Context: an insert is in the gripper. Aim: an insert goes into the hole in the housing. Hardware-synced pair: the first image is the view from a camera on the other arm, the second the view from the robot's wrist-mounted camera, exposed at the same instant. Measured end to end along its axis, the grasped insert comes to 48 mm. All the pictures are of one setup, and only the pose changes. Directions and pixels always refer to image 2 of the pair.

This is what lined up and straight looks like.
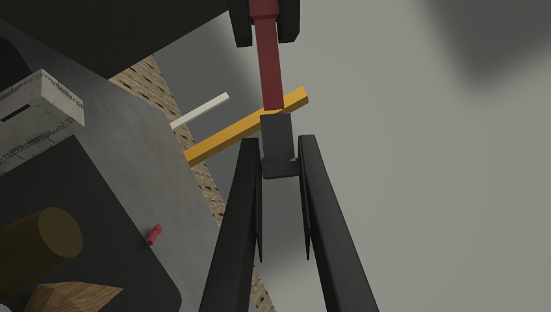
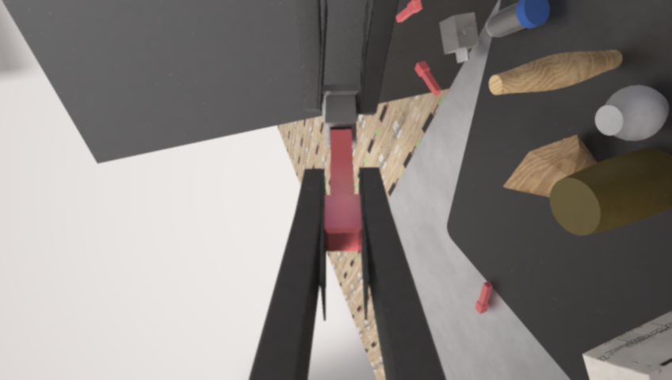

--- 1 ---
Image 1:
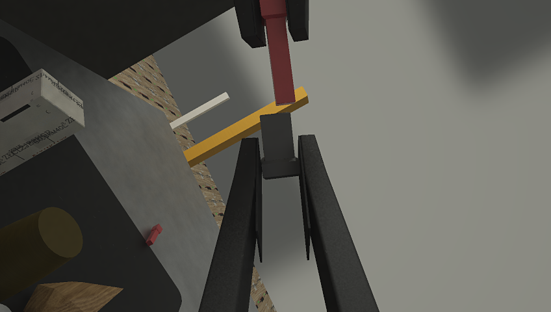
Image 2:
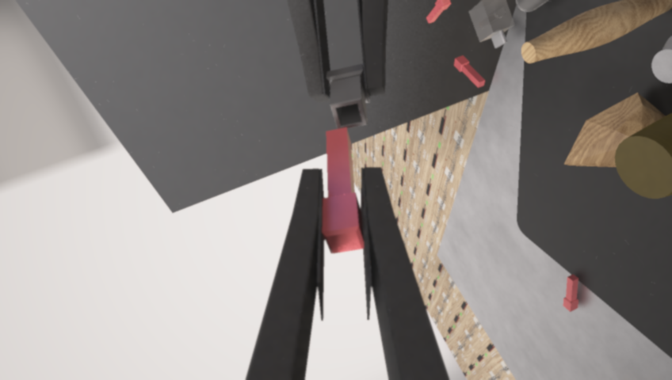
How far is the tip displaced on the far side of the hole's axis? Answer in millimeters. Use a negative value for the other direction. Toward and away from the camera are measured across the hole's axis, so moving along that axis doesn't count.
7.0
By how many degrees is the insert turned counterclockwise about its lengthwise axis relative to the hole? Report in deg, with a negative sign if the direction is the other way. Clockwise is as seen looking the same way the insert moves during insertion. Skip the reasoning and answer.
-1
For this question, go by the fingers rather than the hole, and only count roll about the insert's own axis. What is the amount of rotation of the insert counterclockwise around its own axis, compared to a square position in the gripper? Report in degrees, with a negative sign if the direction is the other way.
12
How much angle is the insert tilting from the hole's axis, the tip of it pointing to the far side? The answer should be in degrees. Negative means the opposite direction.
-4
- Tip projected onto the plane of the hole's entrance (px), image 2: x=338, y=131
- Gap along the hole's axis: 3.3 mm
